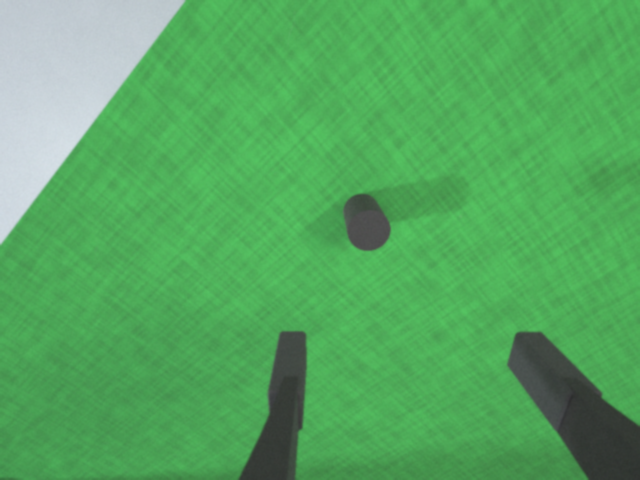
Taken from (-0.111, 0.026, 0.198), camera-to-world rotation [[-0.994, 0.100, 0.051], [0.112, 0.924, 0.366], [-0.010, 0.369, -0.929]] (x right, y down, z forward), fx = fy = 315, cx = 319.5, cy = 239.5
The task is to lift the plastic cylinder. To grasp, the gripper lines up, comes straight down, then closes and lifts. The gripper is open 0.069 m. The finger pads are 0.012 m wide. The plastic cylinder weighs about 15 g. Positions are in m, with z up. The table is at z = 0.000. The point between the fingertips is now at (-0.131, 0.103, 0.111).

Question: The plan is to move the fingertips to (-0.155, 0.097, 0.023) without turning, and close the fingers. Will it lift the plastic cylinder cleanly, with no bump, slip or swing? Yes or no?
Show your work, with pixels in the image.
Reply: Open fingertips: (351, 233) and (469, 232)
Their height above the table: 0.023 m
Way in: a finger hits the plastic cylinder at (351, 230).
Answer: No

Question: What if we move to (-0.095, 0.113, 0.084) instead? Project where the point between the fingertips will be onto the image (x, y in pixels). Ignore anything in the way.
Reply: (308, 329)
